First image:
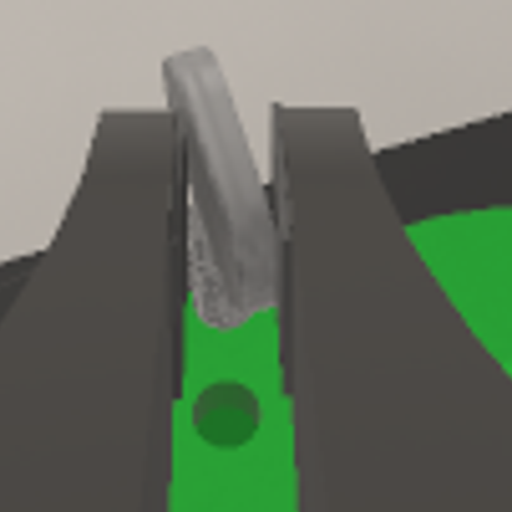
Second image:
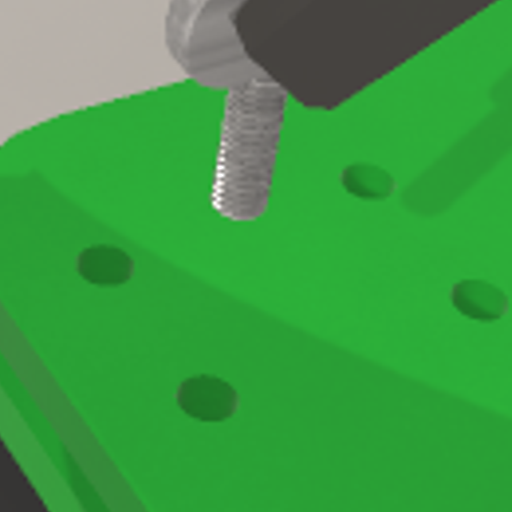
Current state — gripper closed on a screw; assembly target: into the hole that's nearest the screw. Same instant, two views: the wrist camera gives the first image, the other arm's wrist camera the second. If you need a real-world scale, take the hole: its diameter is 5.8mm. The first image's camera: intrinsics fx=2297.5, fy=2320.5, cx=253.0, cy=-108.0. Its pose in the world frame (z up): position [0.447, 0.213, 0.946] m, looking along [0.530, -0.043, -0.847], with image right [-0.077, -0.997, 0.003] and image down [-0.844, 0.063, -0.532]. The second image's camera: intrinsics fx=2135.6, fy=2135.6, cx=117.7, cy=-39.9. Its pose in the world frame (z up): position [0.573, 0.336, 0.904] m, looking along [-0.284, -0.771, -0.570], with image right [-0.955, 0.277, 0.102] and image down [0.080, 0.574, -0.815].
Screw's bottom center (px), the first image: (224, 299)
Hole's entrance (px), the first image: (226, 414)
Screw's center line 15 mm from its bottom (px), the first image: (222, 215)
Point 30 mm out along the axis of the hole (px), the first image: (223, 272)
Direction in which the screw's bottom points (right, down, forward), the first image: [0.00, 0.53, 0.84]
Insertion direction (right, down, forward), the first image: [0.00, 0.53, 0.85]
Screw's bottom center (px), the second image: (238, 202)
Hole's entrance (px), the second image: (207, 398)
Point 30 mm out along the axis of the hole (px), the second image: (252, 148)
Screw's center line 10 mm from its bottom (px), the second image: (254, 111)
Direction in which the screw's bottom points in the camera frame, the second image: [-0.10, 0.81, 0.57]
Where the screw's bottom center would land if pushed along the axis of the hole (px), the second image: (203, 398)
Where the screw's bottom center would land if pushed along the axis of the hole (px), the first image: (226, 410)
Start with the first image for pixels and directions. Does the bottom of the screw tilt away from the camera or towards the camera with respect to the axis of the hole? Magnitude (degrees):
0°
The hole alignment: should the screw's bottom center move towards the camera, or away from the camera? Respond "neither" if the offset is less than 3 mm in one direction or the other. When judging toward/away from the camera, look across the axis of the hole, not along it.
neither
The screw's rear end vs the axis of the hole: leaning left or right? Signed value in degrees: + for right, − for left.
0
